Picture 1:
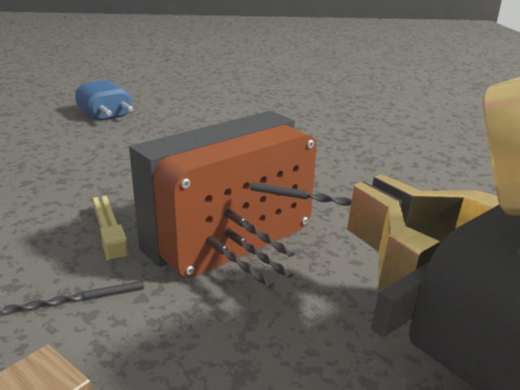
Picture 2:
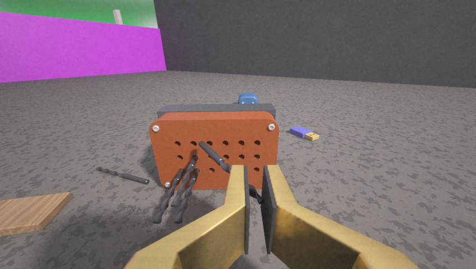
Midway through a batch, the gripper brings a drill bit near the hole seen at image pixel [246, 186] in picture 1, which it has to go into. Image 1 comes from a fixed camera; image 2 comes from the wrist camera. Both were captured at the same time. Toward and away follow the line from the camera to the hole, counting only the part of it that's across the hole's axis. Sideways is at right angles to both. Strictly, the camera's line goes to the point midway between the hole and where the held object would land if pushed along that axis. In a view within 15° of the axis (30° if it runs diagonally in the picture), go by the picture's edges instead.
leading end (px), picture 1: (250, 186)
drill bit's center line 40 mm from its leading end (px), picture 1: (335, 200)
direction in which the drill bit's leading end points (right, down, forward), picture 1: [-0.96, -0.16, 0.25]
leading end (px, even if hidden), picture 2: (201, 143)
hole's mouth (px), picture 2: (209, 143)
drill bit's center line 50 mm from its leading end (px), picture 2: (246, 186)
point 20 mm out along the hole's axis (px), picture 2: (204, 158)
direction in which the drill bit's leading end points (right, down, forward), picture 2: [-0.55, -0.33, 0.77]
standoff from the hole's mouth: 8.2 mm
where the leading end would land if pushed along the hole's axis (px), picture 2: (203, 138)
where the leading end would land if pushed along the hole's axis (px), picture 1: (240, 180)
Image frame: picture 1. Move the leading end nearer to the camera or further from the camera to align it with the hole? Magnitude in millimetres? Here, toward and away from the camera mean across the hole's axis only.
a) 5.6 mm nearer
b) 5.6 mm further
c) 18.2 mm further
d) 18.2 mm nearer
b
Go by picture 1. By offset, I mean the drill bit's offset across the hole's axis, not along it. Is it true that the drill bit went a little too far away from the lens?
No
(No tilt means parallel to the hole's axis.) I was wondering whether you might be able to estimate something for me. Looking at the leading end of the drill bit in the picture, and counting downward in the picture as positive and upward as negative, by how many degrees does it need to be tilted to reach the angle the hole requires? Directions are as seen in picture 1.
-20°
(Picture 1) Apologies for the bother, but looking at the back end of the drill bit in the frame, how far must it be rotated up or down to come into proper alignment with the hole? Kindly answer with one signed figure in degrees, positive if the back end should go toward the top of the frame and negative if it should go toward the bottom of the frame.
-20°
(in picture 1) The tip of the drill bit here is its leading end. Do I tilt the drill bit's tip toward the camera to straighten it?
No.
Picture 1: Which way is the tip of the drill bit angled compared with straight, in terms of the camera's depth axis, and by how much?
Toward the camera, 27°
